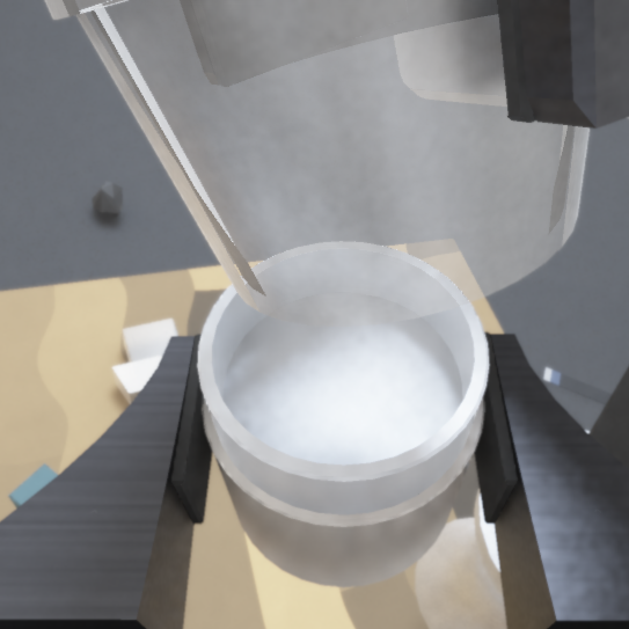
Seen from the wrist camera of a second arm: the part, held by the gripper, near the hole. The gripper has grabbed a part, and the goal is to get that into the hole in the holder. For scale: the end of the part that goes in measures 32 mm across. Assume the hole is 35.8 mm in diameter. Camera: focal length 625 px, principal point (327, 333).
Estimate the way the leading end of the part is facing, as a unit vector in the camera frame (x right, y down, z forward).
[0.25, 0.81, 0.53]
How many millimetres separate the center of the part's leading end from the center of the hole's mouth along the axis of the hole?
28.0 mm
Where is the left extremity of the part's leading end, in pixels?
(236, 261)
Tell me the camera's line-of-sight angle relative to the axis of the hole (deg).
35.4°
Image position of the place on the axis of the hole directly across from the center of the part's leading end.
(342, 182)
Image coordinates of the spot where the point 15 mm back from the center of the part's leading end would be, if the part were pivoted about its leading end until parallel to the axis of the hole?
(409, 84)
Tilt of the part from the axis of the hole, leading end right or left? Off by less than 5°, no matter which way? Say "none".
Right
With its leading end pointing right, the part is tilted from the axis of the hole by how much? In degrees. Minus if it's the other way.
14.5
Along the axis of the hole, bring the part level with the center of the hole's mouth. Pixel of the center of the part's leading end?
(380, 385)
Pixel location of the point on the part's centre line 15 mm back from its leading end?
(360, 63)
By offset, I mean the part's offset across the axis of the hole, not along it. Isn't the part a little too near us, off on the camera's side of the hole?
Yes
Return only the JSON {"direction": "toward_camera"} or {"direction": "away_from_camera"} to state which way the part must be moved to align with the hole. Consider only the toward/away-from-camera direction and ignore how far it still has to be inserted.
{"direction": "away_from_camera"}
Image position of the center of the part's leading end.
(395, 229)
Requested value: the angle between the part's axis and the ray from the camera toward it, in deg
65.7°
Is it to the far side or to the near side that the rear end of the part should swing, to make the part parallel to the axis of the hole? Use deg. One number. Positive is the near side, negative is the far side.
19.7
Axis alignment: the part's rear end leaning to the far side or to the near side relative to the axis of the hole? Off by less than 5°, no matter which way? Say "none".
Far side
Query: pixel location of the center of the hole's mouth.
(342, 343)
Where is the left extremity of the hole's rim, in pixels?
(213, 337)
